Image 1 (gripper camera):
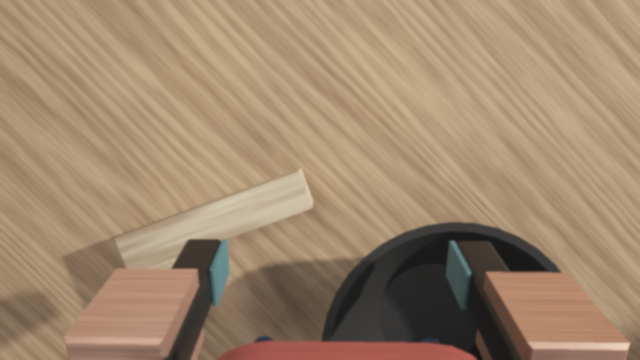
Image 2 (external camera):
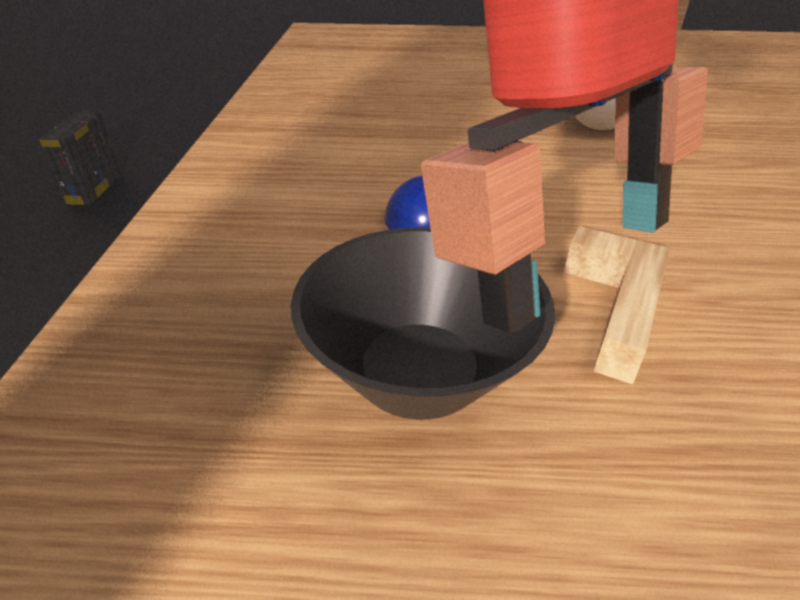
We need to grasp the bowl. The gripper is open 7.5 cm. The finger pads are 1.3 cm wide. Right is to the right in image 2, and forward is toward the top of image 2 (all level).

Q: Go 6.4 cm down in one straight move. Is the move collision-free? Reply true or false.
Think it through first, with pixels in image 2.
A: Path of the gripper's tip: (586, 266) to (554, 382)
Height above the table: 5.5 cm to -0.9 cm
After 1.6 cm, a finger hits the bowl at (529, 350).
Answer: false
